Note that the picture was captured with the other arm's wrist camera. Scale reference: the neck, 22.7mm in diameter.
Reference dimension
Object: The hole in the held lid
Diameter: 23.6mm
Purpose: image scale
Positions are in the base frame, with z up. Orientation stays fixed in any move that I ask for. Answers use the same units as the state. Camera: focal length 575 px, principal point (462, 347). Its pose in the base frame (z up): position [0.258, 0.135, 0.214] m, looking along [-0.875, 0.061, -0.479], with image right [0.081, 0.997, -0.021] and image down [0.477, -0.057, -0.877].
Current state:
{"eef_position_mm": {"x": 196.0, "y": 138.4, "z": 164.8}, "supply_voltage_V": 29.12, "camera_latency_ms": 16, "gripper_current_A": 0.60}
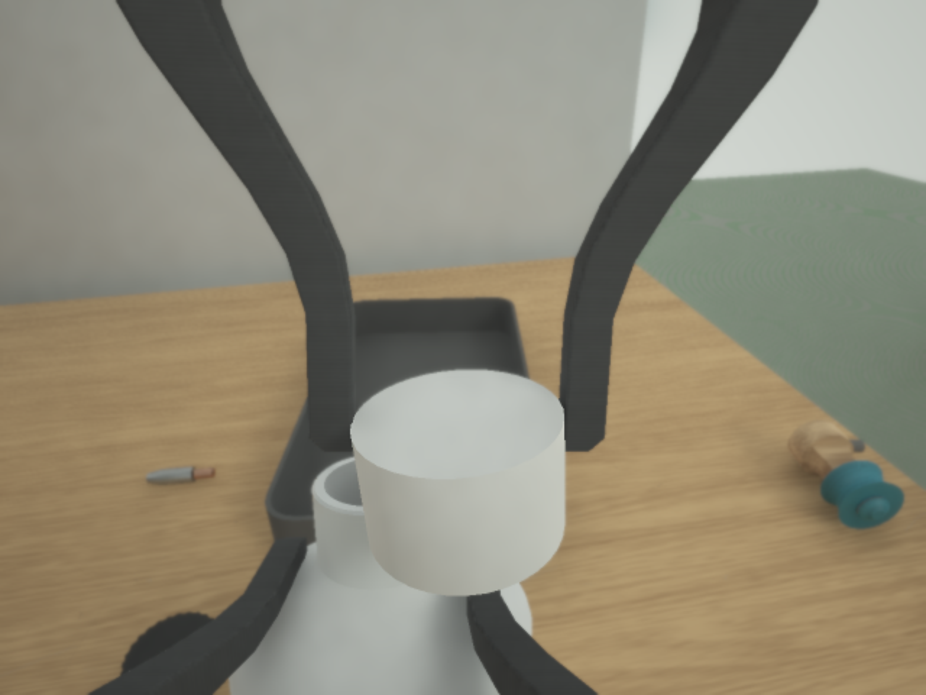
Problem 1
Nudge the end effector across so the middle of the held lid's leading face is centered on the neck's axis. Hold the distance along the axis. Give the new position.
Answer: {"x": 174.8, "y": 124.4, "z": 160.0}
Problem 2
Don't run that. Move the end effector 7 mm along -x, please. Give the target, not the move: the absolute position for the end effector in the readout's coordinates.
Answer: {"x": 189.0, "y": 138.4, "z": 164.8}
